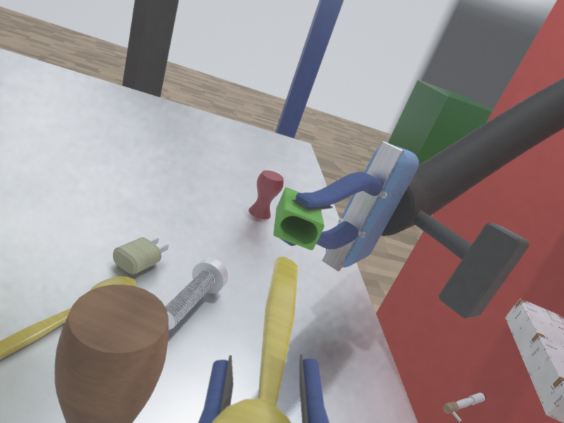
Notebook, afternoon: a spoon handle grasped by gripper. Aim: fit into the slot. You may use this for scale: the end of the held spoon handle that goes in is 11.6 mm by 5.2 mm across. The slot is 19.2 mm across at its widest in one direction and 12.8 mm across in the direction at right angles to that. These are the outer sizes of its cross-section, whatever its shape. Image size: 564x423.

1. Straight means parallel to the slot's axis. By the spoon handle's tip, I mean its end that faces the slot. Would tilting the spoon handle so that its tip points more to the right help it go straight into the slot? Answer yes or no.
no
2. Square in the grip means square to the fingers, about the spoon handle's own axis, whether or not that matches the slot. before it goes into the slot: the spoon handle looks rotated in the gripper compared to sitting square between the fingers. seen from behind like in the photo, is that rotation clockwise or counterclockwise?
clockwise
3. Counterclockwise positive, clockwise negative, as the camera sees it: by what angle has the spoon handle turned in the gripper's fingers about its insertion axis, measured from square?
-26°
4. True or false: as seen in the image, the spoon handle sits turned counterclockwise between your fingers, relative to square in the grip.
False
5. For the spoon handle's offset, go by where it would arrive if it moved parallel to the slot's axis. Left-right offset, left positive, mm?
6 mm
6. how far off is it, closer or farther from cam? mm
farther, 11 mm
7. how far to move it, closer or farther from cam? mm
closer, 11 mm
